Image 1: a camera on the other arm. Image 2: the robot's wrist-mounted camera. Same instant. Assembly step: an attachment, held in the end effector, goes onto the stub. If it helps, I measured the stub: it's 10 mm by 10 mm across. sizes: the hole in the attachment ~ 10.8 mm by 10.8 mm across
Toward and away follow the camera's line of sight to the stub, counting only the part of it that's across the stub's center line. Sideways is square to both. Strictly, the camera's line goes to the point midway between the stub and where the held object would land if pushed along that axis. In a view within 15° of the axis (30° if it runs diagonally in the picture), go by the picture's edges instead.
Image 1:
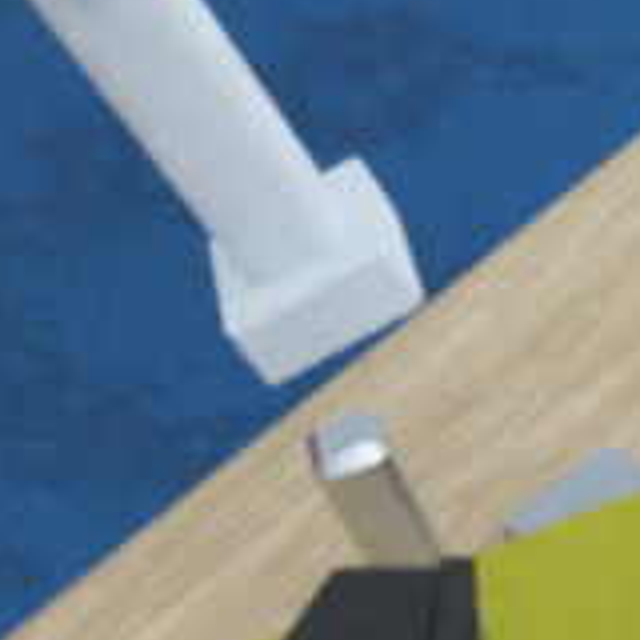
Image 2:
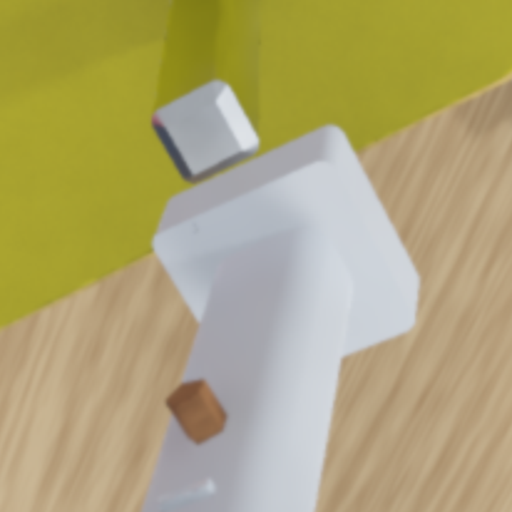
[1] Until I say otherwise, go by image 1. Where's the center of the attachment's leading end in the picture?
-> (333, 296)
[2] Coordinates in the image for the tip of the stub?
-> (341, 435)
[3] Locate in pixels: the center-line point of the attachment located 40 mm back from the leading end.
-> (123, 7)
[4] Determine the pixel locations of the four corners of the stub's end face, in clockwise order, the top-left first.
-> (313, 428), (361, 409), (369, 442), (321, 462)
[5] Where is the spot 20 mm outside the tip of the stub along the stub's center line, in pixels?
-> (276, 321)
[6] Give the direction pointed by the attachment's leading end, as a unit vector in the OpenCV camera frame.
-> [0.39, 0.58, 0.71]
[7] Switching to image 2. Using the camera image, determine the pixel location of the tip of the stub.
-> (204, 139)
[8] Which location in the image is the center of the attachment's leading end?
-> (293, 242)
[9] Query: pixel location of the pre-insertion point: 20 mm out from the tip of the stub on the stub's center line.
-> (198, 213)
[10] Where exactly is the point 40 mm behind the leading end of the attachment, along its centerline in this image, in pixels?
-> (237, 470)
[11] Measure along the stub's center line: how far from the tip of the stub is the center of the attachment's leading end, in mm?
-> 24.4 mm
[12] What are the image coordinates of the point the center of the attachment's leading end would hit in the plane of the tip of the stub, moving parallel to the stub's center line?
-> (290, 149)
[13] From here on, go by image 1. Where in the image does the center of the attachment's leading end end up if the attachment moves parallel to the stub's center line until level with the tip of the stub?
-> (408, 440)
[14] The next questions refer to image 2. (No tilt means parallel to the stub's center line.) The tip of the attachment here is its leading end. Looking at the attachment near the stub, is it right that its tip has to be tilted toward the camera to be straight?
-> No
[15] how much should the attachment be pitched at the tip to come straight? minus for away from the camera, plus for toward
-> -3°
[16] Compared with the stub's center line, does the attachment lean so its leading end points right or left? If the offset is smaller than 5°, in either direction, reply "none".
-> right
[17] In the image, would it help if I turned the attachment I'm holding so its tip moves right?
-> No
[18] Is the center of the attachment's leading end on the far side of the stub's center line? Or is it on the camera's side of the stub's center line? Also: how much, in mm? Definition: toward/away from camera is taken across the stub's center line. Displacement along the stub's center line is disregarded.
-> far side, 1.1 mm
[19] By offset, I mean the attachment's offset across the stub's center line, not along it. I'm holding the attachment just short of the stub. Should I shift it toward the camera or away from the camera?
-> I should shift it toward the camera.
